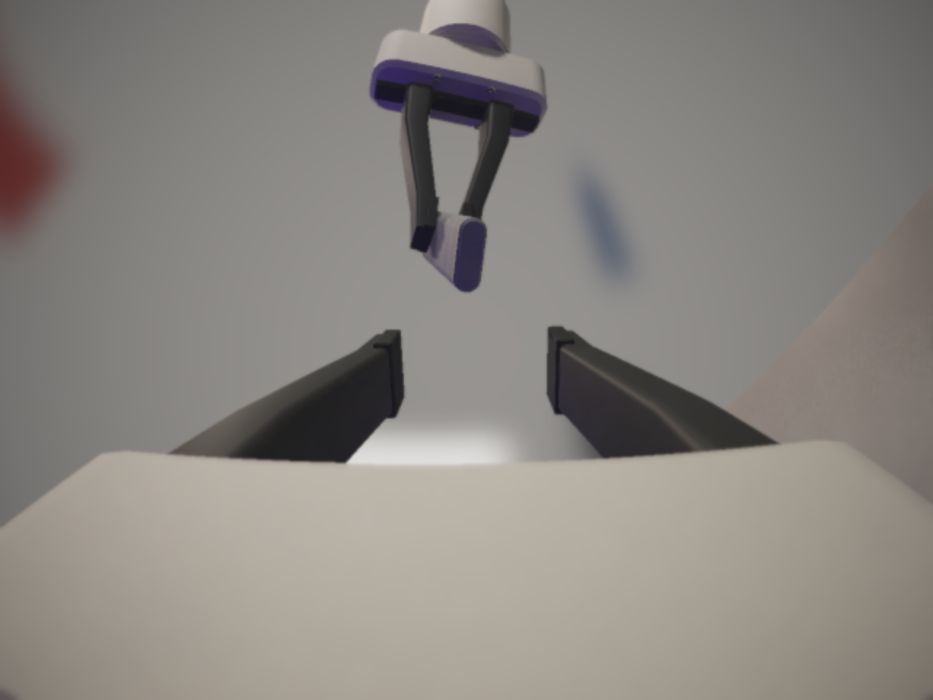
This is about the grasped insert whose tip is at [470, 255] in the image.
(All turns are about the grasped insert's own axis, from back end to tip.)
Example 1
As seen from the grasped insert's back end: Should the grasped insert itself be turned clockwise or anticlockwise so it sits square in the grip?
anticlockwise
